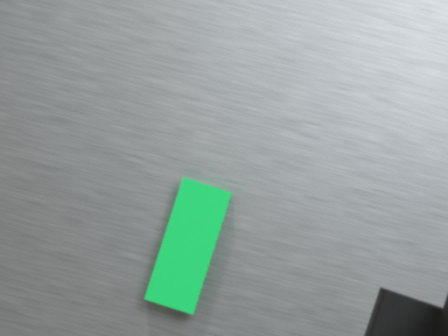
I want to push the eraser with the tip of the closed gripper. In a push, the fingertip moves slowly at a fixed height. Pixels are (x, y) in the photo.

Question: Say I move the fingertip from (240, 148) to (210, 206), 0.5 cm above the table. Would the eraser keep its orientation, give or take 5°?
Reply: Yes
